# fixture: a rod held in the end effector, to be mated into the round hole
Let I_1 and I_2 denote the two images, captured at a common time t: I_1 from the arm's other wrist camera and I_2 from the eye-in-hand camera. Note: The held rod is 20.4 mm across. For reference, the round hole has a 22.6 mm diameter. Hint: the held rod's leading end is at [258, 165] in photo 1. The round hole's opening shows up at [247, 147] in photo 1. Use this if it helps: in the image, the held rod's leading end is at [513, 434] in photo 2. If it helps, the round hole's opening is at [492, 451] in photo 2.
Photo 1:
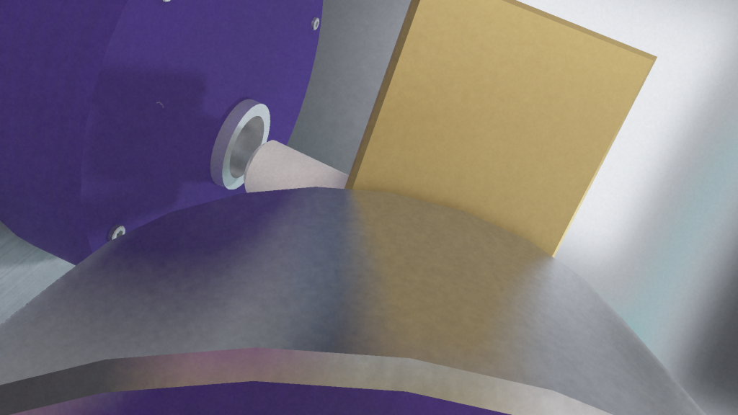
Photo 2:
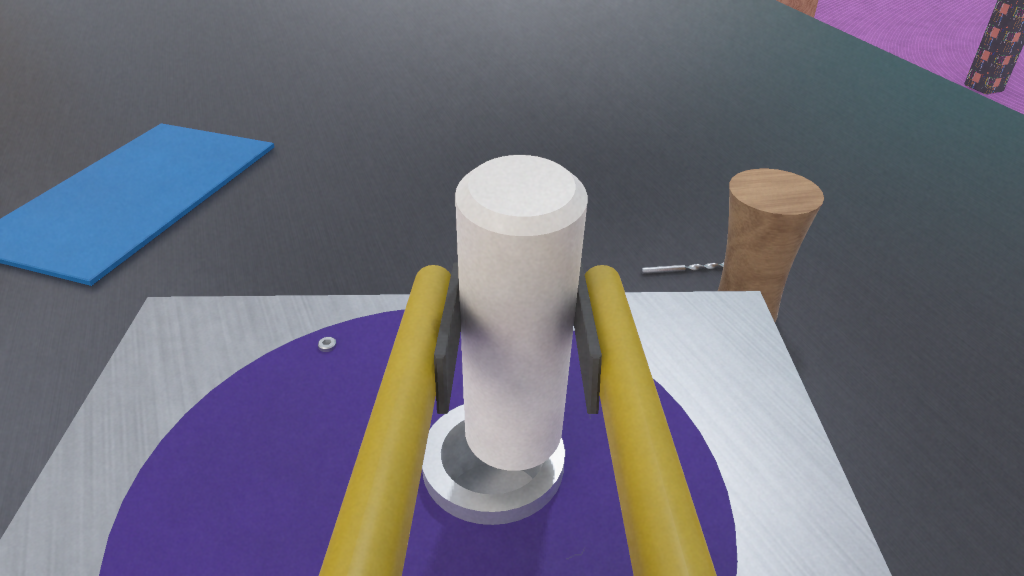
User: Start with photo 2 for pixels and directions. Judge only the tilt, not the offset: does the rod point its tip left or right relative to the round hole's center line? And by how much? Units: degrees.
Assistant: 1.0° left
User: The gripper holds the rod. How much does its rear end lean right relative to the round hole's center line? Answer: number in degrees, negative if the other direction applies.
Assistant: +1.0
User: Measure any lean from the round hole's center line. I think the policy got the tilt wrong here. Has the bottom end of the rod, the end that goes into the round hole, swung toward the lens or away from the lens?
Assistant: away
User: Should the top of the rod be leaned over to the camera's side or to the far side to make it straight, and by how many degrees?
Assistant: To the far side, 5.1 degrees.
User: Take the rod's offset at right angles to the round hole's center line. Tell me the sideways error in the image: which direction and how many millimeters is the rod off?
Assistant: Right, 4.4 mm
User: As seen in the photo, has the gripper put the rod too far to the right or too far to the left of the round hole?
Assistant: It has put it too far to the right.
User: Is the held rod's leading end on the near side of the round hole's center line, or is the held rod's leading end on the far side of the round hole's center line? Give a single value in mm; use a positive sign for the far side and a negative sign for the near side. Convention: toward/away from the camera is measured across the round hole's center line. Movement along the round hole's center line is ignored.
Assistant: -0.2
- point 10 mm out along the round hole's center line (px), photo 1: [273, 158]
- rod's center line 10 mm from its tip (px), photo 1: [283, 177]
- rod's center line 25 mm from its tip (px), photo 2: [516, 355]
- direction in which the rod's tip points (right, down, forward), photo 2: [-0.02, 0.73, 0.69]
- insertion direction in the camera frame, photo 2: [-0.01, 0.78, 0.62]
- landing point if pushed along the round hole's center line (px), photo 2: [513, 451]
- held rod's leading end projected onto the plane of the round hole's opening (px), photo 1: [243, 159]
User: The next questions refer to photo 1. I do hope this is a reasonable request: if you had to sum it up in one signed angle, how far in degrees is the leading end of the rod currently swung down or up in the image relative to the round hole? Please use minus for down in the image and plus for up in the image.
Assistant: +2.6°
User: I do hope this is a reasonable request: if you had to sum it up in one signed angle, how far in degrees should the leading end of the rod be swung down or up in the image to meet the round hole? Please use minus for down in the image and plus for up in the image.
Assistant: -2.6°
